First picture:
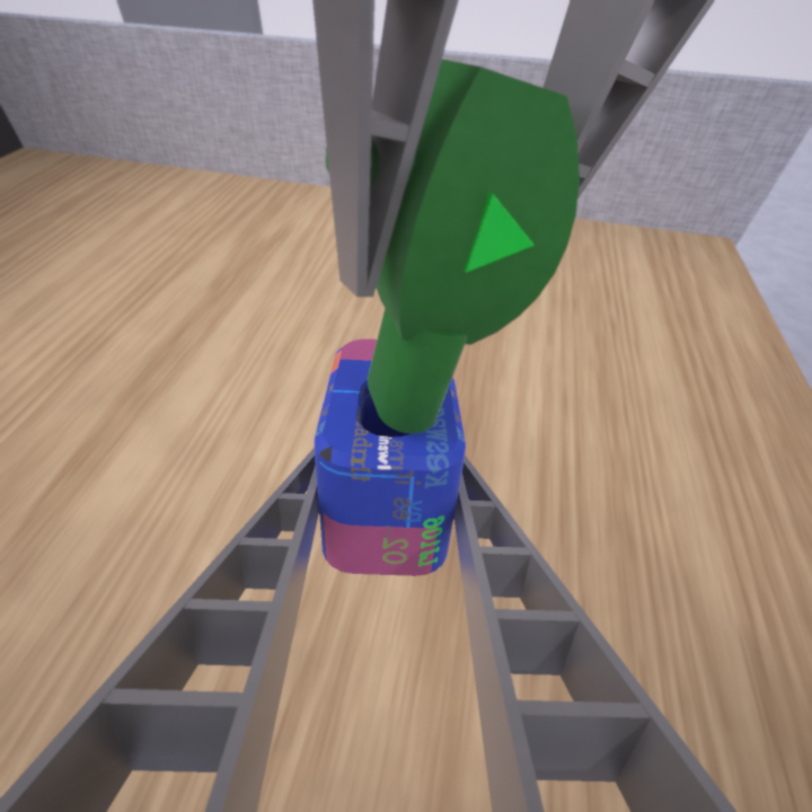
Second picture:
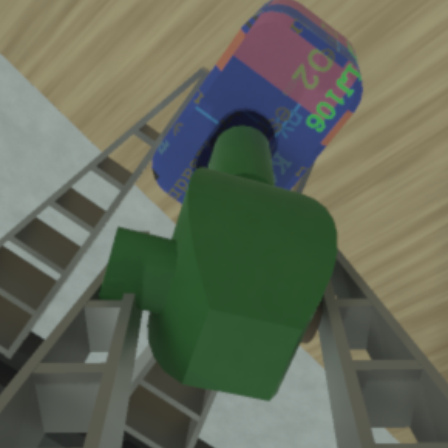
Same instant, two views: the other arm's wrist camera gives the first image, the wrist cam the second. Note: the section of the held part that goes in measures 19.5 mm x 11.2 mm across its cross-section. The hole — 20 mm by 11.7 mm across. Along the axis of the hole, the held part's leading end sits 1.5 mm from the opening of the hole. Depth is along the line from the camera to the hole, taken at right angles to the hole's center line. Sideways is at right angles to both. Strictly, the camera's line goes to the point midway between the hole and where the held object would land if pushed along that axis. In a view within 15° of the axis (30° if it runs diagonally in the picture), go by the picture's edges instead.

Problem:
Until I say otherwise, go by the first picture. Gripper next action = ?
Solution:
Tilt the held part's back end 11° left, pivoting on its leading end. Twist it 17° clockwise, as seen from its back end. Move the held part 1.7 mm left and 1.5 mm away from the camera. Then push it straight in.
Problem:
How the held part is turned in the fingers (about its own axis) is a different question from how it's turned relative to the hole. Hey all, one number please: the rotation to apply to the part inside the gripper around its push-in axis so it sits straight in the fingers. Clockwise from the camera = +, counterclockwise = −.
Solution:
-16°
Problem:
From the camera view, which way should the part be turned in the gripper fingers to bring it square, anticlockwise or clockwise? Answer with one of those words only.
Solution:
anticlockwise
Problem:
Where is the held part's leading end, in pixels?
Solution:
(399, 401)
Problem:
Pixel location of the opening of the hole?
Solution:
(390, 403)
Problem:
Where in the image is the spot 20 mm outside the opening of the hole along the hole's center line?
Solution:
(395, 308)
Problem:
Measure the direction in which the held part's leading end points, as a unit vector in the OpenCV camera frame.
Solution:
[-0.24, 0.78, 0.57]
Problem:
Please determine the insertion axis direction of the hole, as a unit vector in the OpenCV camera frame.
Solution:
[-0.05, 0.82, 0.57]
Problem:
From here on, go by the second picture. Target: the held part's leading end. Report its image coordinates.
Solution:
(236, 167)
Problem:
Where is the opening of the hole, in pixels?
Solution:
(234, 154)
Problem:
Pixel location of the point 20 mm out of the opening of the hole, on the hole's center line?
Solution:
(218, 191)
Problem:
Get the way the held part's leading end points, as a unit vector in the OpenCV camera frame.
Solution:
[-0.04, -0.48, 0.88]
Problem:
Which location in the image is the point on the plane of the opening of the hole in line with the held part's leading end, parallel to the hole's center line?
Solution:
(237, 164)
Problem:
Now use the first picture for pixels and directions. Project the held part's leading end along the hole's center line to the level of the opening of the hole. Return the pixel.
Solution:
(399, 407)
